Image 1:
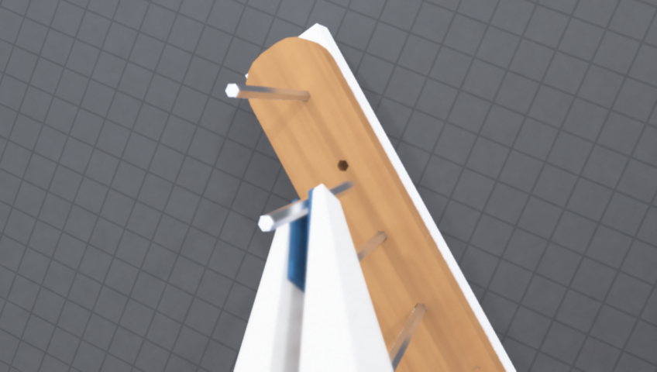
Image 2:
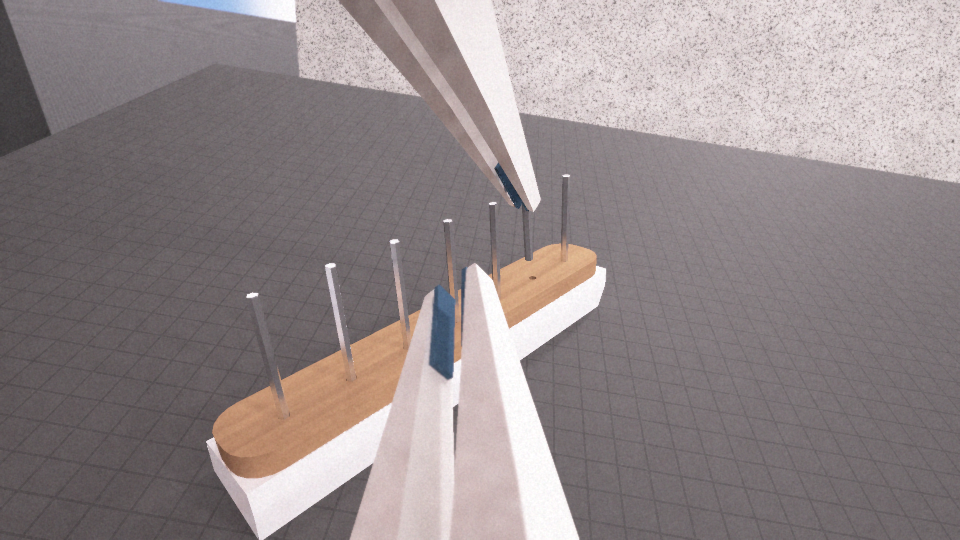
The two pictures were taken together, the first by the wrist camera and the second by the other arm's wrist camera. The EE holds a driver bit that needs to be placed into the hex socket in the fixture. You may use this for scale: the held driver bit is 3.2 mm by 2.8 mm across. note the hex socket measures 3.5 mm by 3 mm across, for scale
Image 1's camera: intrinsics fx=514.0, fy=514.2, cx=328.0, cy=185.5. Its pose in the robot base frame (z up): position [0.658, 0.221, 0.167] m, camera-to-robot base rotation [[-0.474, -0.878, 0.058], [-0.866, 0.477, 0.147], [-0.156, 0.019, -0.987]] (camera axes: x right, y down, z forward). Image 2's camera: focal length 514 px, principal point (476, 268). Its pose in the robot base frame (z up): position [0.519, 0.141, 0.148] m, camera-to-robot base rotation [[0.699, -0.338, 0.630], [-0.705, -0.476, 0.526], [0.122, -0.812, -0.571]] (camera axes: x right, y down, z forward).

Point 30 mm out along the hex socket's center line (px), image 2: (532, 209)
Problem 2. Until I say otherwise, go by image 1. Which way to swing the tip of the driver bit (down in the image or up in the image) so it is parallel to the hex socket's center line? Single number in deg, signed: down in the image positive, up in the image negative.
+1
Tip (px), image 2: (529, 259)
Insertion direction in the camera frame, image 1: [0.36, -0.13, 0.92]
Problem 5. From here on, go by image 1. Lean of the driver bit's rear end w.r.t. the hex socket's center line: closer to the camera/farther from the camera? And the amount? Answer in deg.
Farther, 3°
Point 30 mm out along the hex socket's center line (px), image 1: (298, 178)
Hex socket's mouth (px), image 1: (342, 165)
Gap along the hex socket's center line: 11 mm
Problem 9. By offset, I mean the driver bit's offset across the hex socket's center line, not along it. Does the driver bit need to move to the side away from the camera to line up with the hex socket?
Yes
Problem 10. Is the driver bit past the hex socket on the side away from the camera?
No
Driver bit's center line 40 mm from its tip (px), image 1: (271, 221)
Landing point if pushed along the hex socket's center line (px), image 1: (363, 180)
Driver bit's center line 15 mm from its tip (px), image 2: (527, 224)
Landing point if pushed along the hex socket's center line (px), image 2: (529, 285)
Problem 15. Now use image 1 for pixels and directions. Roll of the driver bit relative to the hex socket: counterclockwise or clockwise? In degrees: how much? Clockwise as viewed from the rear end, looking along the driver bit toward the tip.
Counterclockwise, 7°
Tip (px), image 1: (350, 185)
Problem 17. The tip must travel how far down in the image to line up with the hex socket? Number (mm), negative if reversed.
-6
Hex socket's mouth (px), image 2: (532, 277)
